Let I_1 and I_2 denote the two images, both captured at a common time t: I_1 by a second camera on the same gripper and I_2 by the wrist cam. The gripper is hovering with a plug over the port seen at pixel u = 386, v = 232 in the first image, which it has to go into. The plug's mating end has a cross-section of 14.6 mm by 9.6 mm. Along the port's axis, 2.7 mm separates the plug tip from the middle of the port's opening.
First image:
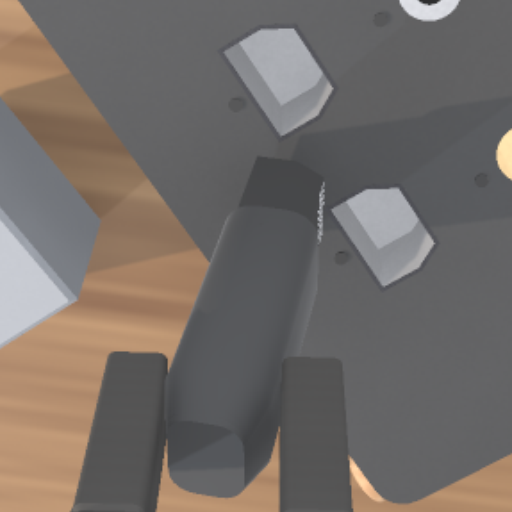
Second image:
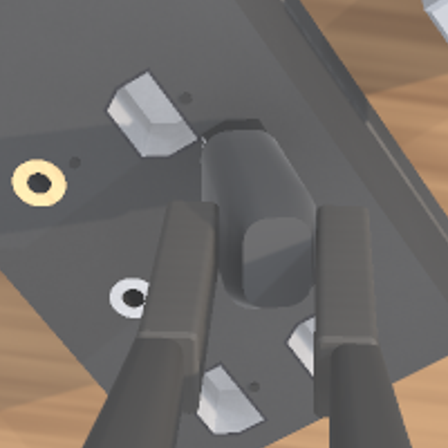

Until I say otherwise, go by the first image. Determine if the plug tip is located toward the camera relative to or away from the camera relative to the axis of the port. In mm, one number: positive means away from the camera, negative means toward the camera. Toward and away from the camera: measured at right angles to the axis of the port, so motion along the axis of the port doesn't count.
-7.7
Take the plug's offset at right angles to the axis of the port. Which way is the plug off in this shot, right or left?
It's off to the left.
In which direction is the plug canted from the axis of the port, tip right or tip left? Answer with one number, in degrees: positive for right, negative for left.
13
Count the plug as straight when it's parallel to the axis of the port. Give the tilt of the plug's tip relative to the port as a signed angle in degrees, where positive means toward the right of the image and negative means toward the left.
+13°
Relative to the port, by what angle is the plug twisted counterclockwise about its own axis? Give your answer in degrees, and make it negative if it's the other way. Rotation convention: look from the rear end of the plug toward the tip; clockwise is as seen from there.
-34
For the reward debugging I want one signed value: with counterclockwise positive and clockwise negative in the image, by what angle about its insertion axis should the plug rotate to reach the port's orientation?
34°
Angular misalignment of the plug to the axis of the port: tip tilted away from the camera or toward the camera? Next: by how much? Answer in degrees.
Toward, 12 degrees
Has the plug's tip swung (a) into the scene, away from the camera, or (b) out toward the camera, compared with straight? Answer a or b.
b
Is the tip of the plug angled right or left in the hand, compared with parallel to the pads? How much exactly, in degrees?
Right, 11 degrees
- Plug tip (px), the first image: [290, 200]
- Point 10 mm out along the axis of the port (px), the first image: [391, 264]
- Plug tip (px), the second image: [230, 160]
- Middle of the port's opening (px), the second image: [148, 119]
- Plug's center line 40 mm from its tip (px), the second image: [267, 240]
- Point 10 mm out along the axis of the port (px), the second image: [140, 148]
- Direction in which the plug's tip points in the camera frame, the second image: [-0.20, -0.14, 0.97]
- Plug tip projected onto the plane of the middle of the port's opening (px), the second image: [231, 153]
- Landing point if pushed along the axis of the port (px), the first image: [290, 192]
